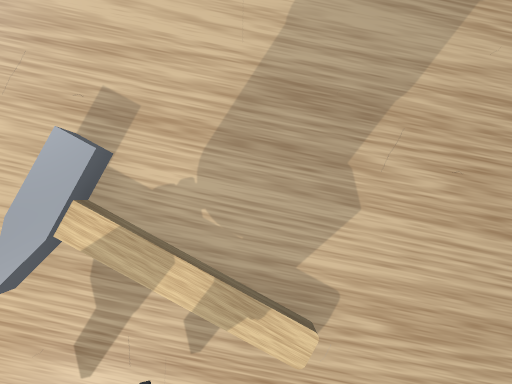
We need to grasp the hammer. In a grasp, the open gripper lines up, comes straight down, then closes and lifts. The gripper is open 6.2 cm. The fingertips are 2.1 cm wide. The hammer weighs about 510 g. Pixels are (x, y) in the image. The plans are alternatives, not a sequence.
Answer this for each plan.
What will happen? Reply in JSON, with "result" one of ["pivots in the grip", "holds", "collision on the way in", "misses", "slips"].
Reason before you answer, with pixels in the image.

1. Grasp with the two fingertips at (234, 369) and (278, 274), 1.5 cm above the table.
Way in: clear.
The fingers overlap it by 0.5 cm from their tips.
Width at the pads: 2.4 cm
Once gripped, the pads press on it head-on.
Weight: about 510 g
Center of mass: (65, 209), 13.3 cm horizontally from the middle of where it's gripped
That's more twist than the pads can resist.
Answer: {"result": "pivots in the grip"}

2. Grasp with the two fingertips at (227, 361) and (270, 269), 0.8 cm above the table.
Way in: clear.
The fingers overlap it by 1.2 cm from their tips.
Width at the pads: 2.4 cm
Once gripped, the pads press on it head-on.
Weight: about 510 g
Center of mass: (65, 209), 12.8 cm horizontally from the middle of where it's gripped
That's more twist than the pads can resist.
Answer: {"result": "pivots in the grip"}
